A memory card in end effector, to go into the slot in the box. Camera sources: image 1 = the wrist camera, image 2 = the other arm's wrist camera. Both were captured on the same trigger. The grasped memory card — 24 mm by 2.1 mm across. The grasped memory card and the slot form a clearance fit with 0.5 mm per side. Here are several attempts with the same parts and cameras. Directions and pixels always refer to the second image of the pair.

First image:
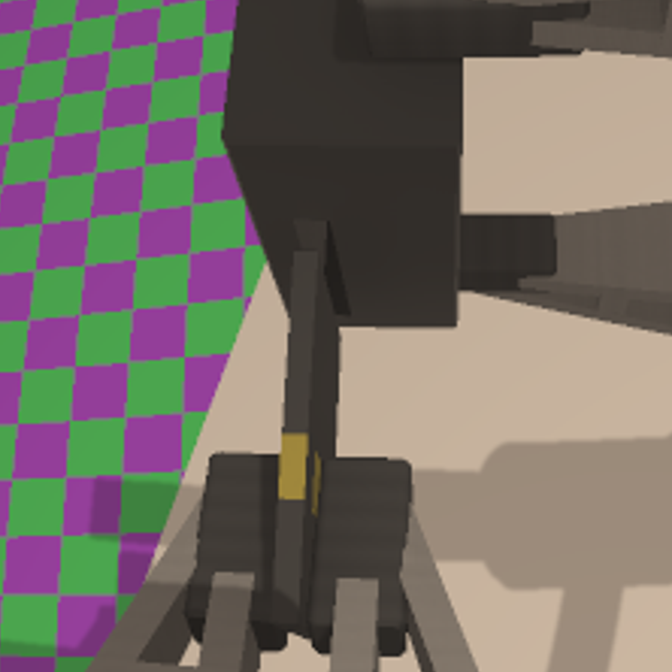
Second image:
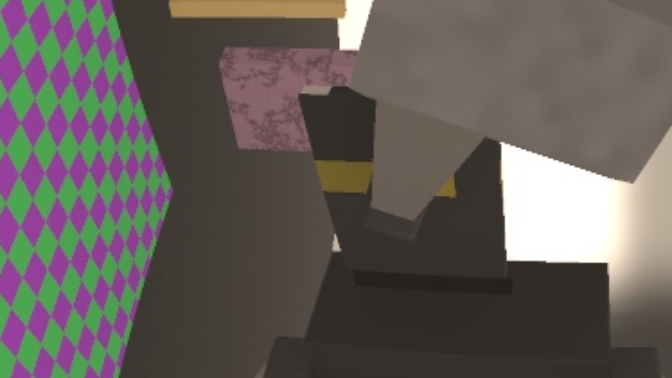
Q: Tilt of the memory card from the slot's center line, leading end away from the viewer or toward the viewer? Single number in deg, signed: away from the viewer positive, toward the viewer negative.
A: 0

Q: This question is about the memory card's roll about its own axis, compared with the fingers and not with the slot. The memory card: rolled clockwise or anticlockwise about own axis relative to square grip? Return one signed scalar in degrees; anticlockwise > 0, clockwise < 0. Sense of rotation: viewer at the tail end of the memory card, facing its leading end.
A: 0
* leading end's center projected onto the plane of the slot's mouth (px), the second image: x=427, y=280

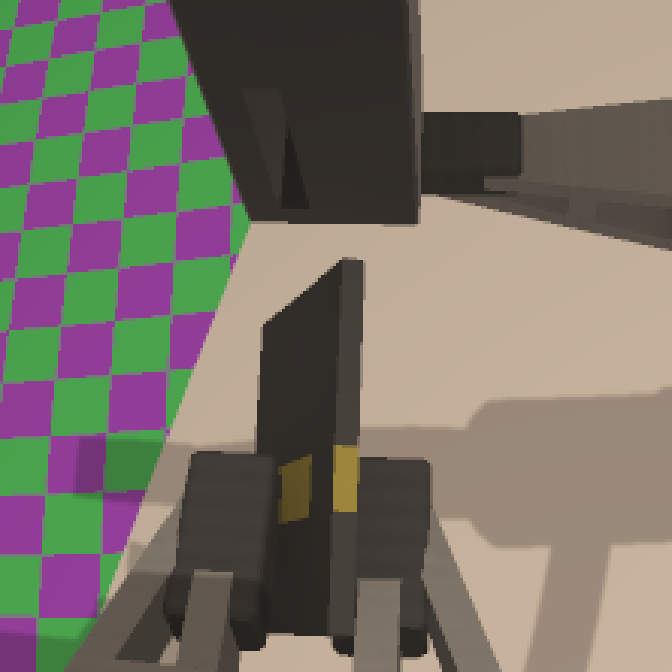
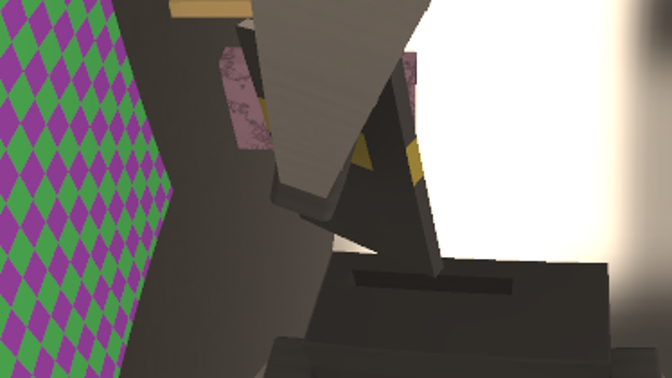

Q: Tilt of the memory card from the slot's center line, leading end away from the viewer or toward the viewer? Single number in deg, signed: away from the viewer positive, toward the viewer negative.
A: -1

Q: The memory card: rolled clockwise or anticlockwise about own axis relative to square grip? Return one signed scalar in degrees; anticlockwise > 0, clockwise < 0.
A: -25
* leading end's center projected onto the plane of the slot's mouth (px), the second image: x=381, y=294

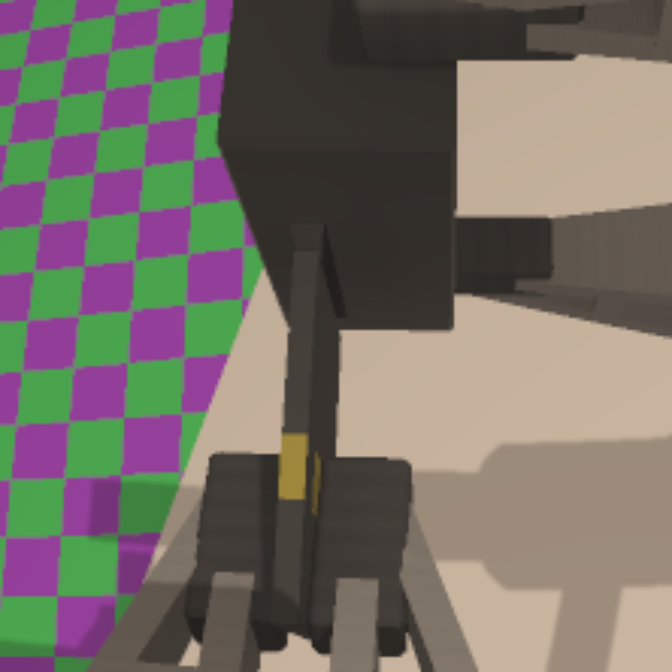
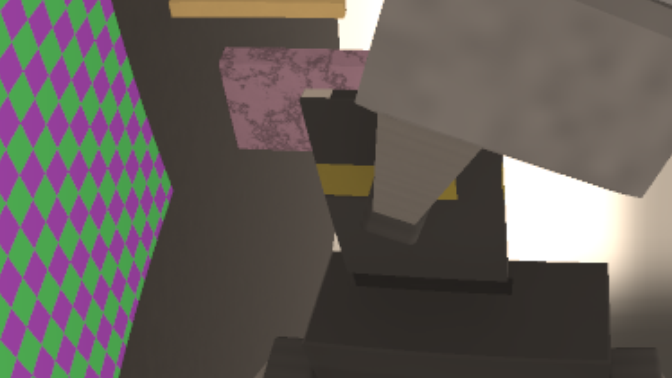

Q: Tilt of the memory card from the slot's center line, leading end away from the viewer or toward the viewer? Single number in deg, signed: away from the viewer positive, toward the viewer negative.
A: 0

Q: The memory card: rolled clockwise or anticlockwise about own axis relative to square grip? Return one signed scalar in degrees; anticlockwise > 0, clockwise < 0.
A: 0
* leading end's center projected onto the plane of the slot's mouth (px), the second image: x=428, y=282

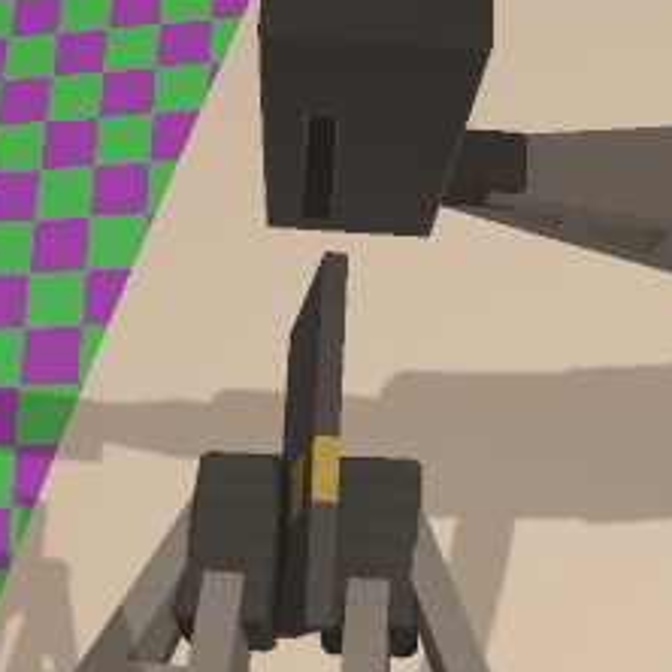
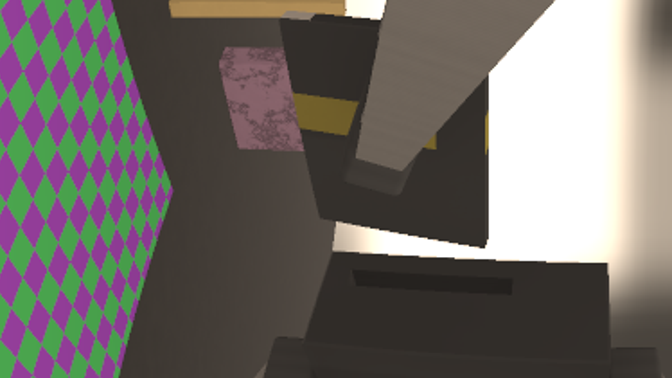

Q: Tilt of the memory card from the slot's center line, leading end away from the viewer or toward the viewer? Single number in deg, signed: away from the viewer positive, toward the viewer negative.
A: +1

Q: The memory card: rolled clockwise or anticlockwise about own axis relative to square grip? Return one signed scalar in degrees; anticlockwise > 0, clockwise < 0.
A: -14
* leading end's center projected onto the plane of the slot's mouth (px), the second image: x=413, y=284

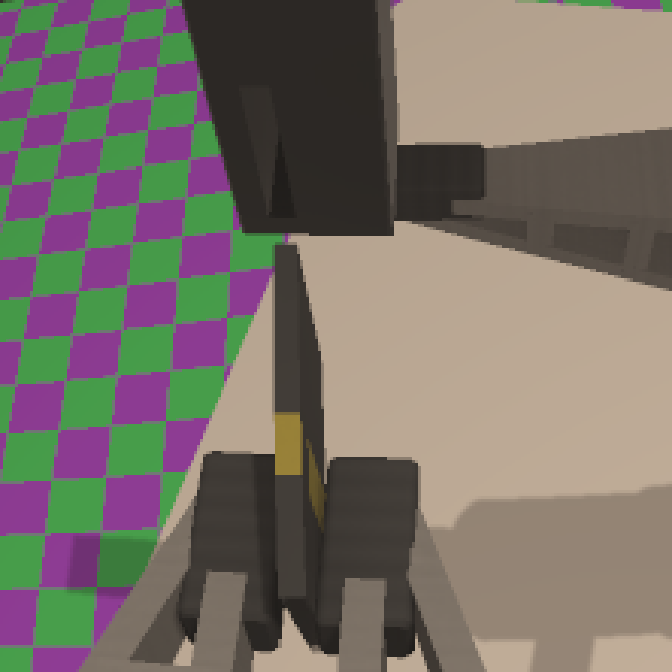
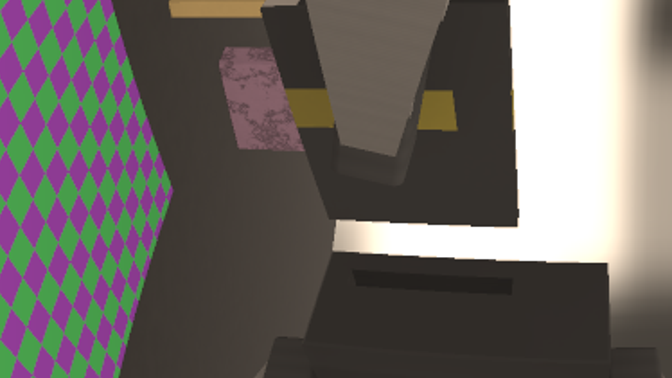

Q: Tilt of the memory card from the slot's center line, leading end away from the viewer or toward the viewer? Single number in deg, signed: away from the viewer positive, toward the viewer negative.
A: +5

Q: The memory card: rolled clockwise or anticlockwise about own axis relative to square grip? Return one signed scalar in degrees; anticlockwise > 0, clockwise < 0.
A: 0
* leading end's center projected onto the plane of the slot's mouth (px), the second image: x=438, y=310
